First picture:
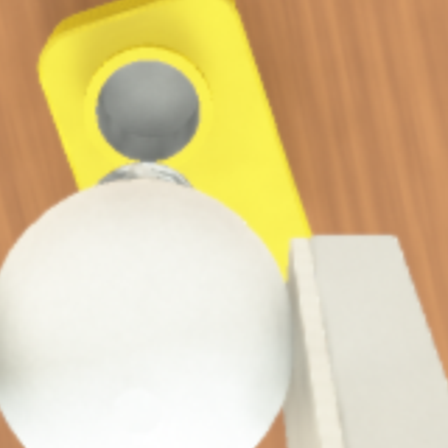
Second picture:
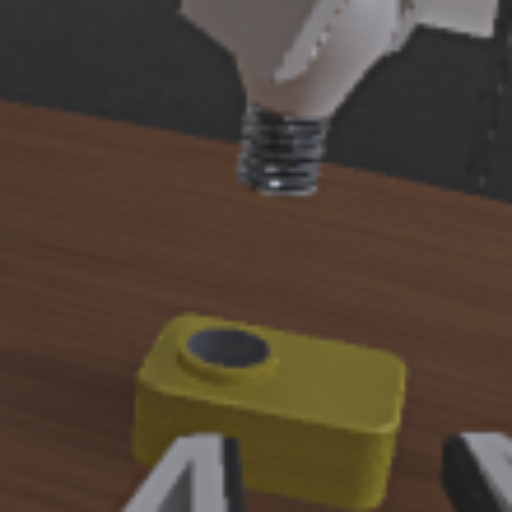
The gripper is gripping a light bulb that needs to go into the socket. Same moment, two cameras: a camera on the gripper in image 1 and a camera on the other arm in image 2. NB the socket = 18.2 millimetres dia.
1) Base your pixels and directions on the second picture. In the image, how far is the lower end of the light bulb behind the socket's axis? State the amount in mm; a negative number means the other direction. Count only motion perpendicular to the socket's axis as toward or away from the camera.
-2

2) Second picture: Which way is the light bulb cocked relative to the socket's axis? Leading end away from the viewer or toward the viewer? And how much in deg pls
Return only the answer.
0 degrees

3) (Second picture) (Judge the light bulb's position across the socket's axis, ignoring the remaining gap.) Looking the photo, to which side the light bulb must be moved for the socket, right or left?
Left

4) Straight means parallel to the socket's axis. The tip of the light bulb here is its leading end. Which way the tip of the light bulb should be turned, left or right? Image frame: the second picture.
It should be turned to the right.

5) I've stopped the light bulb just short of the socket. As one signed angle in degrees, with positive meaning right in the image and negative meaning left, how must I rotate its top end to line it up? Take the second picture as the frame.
-2°
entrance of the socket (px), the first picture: [148, 111]
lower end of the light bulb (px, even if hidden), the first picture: [143, 215]
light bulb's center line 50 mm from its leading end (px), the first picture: [138, 389]
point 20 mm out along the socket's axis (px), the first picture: [145, 140]
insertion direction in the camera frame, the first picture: [0.03, -0.16, 0.99]
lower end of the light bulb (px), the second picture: [276, 183]
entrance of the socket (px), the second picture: [228, 346]
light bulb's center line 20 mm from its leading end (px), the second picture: [293, 88]
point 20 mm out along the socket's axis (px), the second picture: [239, 263]
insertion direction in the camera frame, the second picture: [-0.11, 0.87, 0.48]
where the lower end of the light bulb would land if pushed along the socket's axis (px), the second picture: [252, 355]
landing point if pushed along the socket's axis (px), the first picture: [149, 144]

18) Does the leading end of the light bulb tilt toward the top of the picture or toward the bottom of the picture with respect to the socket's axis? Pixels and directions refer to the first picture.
up

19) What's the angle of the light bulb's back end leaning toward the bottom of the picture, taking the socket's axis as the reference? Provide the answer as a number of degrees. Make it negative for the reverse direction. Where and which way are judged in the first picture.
2
